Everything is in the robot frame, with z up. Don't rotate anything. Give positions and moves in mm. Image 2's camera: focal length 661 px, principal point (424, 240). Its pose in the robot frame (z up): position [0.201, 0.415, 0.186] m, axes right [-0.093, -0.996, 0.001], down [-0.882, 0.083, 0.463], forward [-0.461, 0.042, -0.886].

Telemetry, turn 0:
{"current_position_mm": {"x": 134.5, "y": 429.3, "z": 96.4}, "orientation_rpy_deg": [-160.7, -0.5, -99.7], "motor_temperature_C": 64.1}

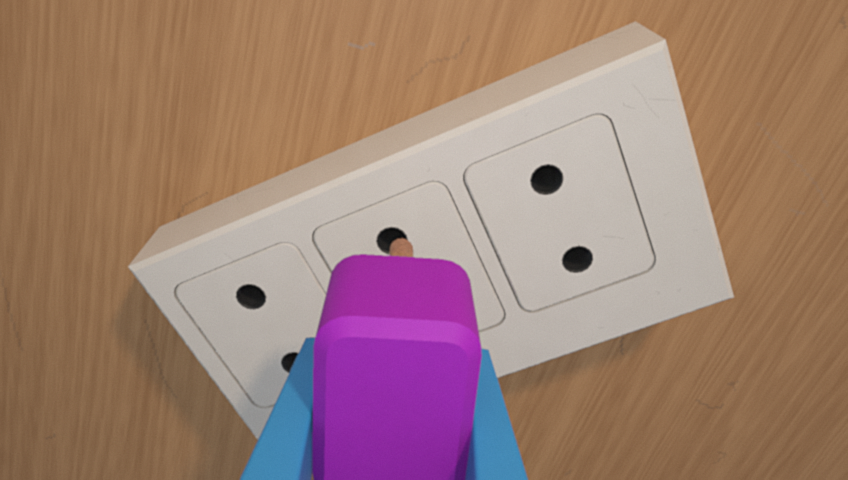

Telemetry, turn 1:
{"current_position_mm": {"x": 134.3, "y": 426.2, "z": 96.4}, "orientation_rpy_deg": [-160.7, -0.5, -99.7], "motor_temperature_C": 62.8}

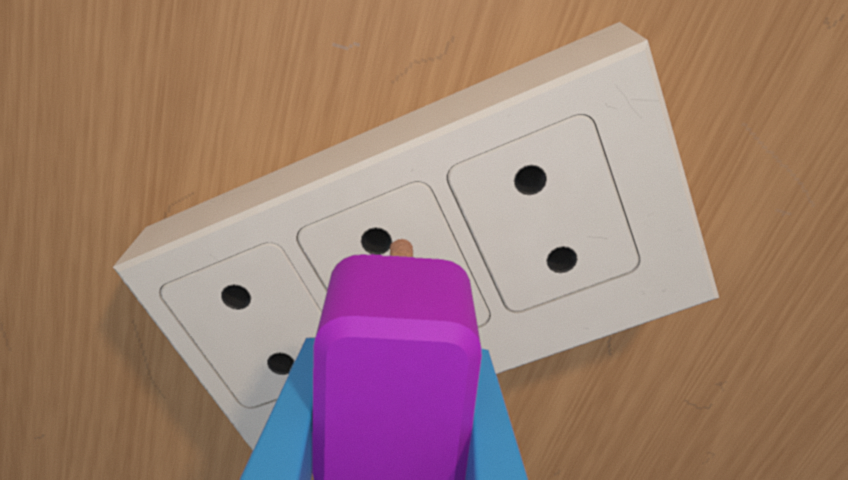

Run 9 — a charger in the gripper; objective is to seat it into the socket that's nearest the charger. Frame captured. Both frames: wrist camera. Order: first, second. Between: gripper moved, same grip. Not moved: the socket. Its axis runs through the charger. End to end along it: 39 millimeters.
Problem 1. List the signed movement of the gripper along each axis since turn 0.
{"x": -0.2, "y": -3.1, "z": 0.0}
